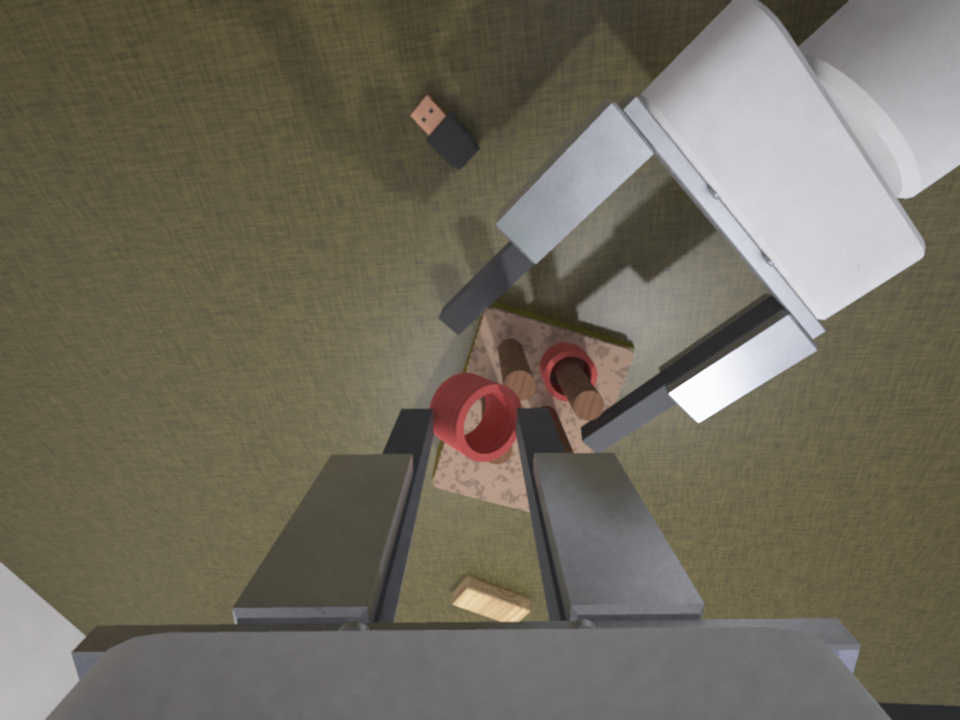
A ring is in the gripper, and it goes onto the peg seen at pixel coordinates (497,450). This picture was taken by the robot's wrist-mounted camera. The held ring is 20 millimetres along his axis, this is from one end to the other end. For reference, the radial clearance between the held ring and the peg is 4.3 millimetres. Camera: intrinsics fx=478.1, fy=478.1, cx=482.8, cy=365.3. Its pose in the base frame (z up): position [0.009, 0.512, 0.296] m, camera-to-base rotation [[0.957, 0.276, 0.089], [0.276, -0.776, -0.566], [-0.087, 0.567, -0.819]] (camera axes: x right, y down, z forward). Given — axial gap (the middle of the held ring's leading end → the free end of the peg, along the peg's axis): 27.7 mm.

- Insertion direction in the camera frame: [-0.01, -0.28, 0.96]

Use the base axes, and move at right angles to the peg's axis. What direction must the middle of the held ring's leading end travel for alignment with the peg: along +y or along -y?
-y

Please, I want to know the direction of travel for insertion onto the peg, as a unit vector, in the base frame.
[0.00, -0.33, -0.94]
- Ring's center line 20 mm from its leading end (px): (490, 423)

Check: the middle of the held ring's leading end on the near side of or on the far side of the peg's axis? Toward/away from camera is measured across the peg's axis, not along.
Near side

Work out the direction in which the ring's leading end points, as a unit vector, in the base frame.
[-0.52, -0.46, -0.72]

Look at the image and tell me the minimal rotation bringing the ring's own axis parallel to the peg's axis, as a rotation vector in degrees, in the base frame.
[12, -30, 10]
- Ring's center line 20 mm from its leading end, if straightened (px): (459, 428)

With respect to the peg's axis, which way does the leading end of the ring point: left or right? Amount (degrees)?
Left, 34 degrees

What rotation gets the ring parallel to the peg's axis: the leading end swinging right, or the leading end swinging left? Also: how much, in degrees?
Right, 34 degrees

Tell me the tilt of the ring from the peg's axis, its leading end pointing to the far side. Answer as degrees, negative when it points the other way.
2
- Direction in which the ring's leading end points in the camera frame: [-0.56, -0.20, 0.80]

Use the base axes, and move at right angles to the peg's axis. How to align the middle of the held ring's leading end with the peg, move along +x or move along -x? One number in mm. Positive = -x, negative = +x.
-24.1
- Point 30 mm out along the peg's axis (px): (500, 483)
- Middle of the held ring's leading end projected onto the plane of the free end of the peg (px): (463, 386)
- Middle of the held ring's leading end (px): (461, 408)
